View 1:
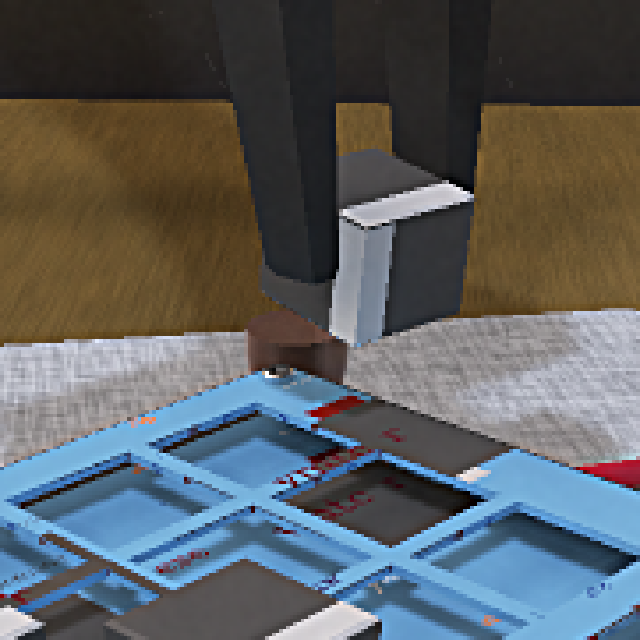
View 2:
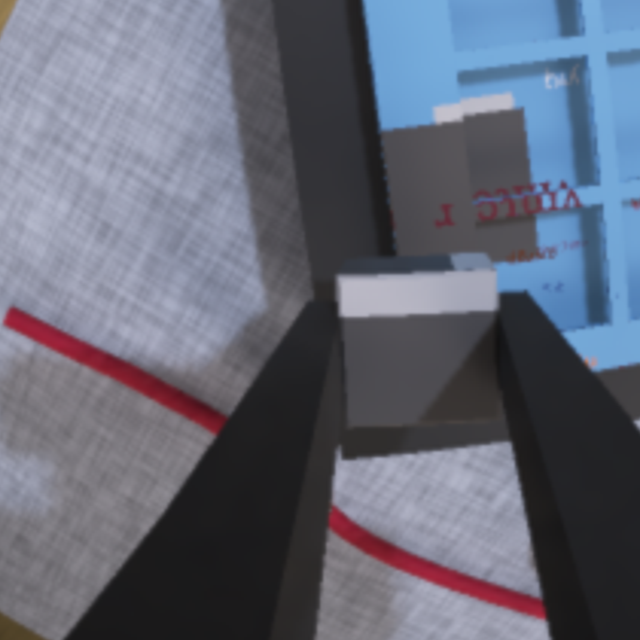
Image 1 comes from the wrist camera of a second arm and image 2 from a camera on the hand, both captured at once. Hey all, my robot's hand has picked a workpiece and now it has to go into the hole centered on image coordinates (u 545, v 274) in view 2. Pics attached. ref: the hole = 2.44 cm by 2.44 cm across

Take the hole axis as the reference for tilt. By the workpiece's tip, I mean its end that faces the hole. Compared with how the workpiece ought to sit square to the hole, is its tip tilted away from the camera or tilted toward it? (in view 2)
Away from the camera
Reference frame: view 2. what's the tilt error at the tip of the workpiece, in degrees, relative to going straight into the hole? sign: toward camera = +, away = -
-8°
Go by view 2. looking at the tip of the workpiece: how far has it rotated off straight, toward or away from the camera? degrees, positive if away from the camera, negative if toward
+8°
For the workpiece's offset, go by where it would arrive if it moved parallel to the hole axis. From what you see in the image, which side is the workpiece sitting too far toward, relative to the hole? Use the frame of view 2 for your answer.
The left
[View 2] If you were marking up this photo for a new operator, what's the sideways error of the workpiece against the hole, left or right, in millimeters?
Left, 24.1 mm
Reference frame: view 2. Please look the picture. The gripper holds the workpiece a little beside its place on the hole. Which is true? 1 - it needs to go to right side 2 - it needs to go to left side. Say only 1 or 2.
1
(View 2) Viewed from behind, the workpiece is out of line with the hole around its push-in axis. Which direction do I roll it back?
Counterclockwise
